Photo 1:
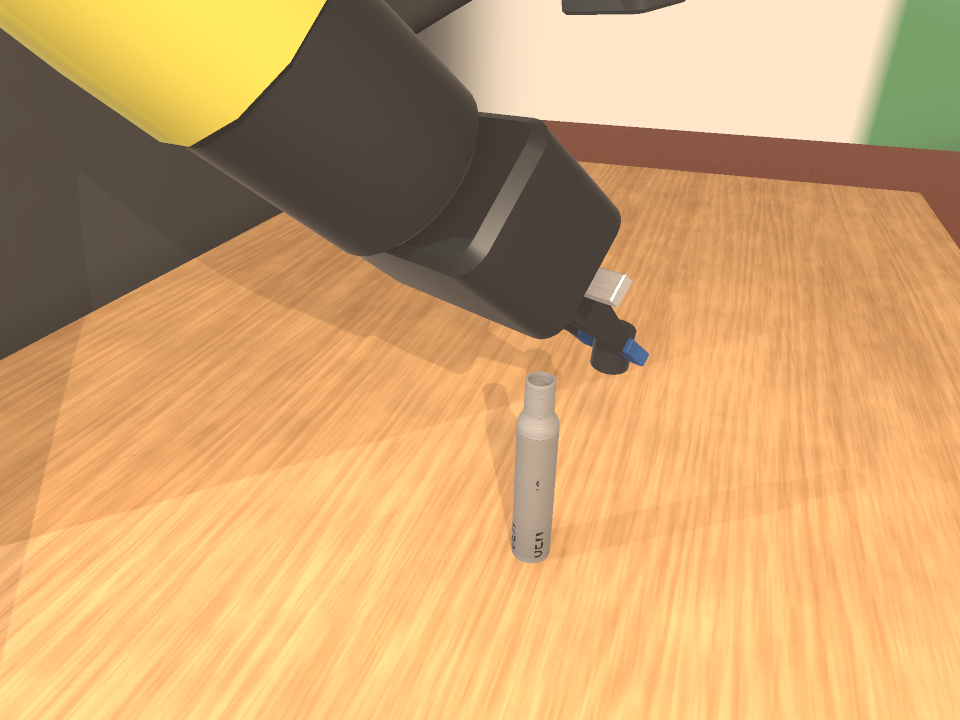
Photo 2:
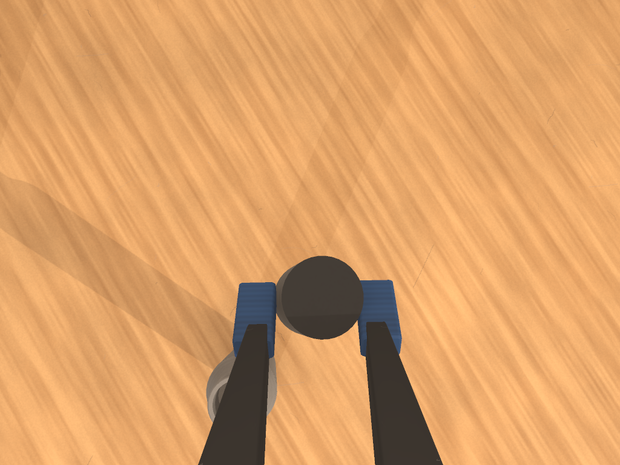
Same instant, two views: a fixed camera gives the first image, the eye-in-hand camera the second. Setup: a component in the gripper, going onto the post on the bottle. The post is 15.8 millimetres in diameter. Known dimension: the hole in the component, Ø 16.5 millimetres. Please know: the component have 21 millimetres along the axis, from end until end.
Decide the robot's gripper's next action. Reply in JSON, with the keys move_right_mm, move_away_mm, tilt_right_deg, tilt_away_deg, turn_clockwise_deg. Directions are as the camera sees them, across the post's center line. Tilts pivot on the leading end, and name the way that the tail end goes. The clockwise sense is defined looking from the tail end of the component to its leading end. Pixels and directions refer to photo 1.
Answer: {"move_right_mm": -33.4, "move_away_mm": -8.6, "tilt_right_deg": -4, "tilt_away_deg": 4, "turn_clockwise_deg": 0}
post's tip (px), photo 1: (540, 379)
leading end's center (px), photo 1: (609, 364)
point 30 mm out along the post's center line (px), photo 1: (544, 325)
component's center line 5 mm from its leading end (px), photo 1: (610, 355)
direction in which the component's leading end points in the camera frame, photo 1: [-0.06, 0.83, 0.55]
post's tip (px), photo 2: (236, 404)
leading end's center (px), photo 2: (309, 298)
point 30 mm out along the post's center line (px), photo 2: (228, 426)
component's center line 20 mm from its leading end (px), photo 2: (322, 297)
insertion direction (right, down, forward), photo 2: [-0.06, 0.13, 0.99]
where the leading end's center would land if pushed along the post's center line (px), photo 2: (307, 299)
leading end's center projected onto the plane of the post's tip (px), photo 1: (607, 376)
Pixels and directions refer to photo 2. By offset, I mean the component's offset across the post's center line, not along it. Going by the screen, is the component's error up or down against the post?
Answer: The error is up on the screen.
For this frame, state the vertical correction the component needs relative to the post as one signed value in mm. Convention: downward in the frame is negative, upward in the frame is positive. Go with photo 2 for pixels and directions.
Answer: -28.5 mm
